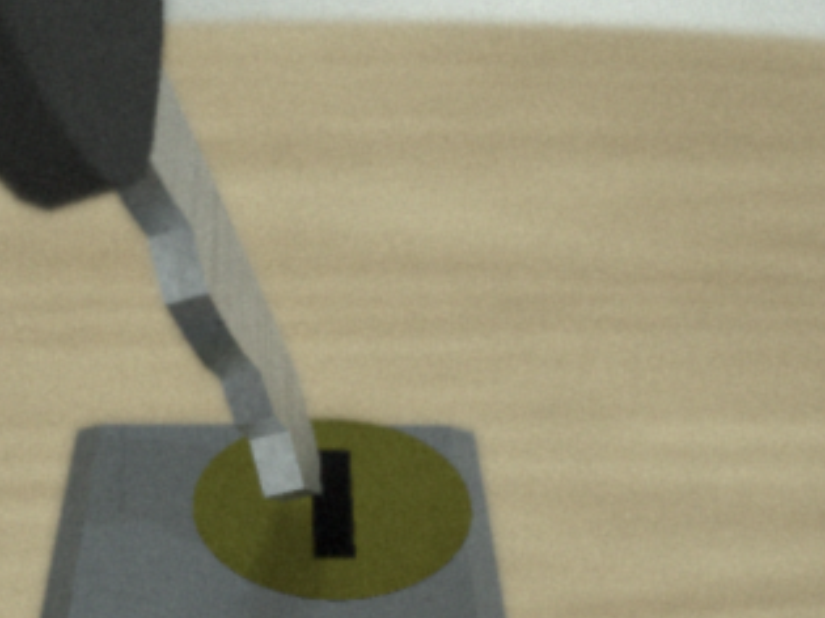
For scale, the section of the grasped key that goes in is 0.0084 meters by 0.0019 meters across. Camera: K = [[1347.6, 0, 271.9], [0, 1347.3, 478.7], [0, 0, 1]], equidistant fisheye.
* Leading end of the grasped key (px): (301, 479)
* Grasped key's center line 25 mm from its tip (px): (106, 60)
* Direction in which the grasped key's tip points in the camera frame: [0.31, 0.65, 0.70]
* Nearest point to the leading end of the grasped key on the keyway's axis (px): (333, 472)
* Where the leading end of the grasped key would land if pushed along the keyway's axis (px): (300, 508)
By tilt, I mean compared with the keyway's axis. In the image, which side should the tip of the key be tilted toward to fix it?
Left
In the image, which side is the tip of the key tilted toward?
Right
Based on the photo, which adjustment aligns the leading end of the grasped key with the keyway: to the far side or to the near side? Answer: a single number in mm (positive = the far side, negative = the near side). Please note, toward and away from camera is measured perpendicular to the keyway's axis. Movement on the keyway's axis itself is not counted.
0.6
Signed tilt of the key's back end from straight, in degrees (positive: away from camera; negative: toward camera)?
-9°
